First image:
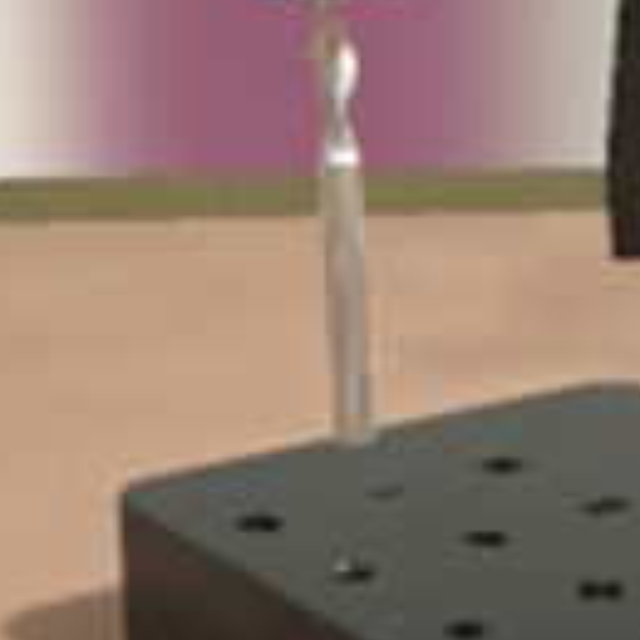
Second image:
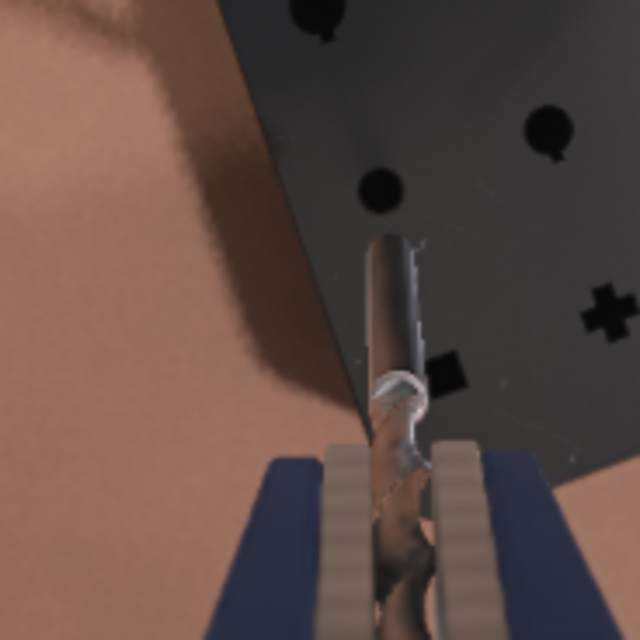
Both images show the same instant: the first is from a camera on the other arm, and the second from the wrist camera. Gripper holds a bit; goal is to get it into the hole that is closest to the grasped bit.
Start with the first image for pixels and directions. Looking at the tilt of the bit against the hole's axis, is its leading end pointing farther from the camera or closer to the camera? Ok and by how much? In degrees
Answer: 1° farther

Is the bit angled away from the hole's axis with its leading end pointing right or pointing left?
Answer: right

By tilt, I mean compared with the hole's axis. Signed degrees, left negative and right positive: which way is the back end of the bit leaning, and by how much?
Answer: -2°

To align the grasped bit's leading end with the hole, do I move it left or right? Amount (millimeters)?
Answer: 0.3 mm left

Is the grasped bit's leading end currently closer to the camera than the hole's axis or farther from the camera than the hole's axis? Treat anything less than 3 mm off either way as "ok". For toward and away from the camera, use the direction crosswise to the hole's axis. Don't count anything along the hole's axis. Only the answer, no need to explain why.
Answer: ok
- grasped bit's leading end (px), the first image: (355, 443)
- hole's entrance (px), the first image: (353, 573)
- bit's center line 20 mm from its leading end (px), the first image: (341, 205)
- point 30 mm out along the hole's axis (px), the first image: (348, 223)
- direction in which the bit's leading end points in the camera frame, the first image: [0.05, 0.96, 0.26]
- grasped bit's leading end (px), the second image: (390, 254)
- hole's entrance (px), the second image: (380, 191)
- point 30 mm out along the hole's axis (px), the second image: (410, 337)
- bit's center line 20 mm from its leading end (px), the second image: (396, 371)
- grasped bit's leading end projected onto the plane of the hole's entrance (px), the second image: (380, 205)
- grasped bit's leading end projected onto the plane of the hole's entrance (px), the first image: (357, 577)
